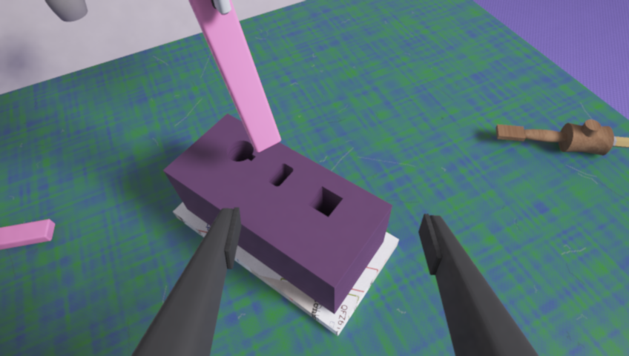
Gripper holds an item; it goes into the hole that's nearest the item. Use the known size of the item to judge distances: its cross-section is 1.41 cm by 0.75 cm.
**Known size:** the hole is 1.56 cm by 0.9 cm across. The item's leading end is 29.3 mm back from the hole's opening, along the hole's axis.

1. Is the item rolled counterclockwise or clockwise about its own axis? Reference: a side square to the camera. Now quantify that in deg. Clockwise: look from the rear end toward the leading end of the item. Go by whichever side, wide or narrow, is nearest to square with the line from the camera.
counterclockwise, 9 degrees
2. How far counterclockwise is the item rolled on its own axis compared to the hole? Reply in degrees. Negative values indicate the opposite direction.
-25
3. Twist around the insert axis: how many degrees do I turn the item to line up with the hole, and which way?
25°, counterclockwise
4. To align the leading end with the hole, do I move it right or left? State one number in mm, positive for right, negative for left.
3.6
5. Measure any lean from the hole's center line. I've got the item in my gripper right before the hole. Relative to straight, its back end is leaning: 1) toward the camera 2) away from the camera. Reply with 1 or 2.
2
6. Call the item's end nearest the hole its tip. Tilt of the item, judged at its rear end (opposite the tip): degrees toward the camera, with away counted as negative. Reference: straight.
-7°
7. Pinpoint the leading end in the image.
(267, 143)
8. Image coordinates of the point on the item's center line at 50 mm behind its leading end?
(233, 60)
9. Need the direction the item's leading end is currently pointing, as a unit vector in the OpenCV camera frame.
[0.19, 0.63, 0.75]
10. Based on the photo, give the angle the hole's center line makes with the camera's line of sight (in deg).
36 degrees
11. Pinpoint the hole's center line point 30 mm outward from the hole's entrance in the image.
(273, 141)
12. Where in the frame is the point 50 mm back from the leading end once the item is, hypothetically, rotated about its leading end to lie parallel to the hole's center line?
(249, 65)
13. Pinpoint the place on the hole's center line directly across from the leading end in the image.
(274, 142)
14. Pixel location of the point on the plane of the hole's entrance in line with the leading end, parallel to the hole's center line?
(274, 176)
